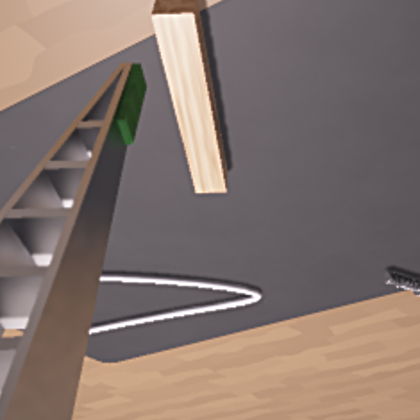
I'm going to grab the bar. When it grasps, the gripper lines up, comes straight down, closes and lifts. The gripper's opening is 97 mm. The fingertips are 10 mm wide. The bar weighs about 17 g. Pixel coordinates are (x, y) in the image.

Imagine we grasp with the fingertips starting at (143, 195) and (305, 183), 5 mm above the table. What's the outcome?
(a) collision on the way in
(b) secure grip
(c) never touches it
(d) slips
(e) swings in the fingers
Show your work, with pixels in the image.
Way in: clear.
Between the pads: nothing. They close 5 mm to the side of it.
Answer: c
